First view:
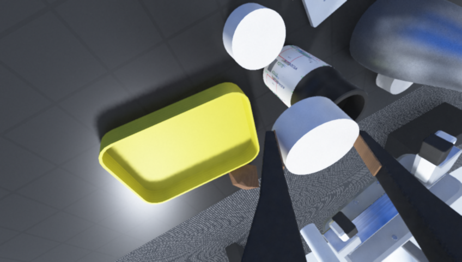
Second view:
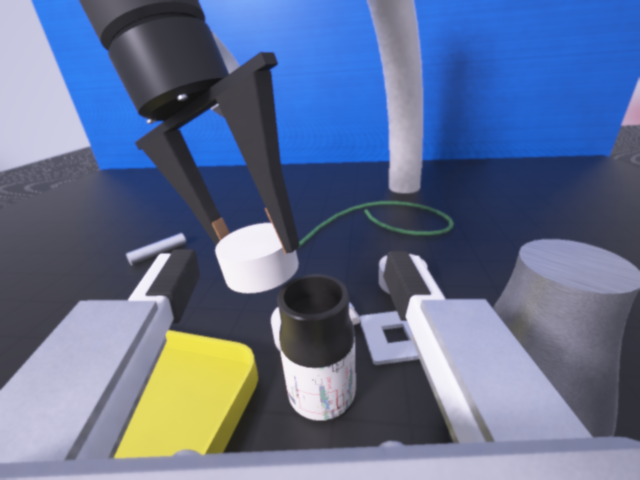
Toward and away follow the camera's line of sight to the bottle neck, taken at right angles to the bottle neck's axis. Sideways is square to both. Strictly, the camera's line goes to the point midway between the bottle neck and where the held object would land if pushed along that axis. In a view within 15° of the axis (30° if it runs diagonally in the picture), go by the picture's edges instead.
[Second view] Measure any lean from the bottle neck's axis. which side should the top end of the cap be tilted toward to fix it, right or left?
right
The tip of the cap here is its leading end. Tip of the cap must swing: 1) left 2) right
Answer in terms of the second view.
1
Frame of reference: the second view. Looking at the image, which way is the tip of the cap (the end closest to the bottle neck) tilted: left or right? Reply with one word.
right
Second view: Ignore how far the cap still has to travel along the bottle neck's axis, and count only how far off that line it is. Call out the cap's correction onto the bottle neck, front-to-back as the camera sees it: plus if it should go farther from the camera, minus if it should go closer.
-30.4 mm
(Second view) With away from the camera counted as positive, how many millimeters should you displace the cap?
-30.4 mm
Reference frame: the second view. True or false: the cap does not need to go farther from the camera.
True
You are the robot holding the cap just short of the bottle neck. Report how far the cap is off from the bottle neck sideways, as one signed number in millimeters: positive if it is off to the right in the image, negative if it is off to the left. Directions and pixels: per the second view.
-30.3 mm
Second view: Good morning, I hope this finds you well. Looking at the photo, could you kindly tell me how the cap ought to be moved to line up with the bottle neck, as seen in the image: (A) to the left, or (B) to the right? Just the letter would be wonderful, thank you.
B
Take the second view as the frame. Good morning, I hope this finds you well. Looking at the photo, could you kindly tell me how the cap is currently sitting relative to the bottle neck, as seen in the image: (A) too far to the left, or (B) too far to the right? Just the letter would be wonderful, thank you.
A
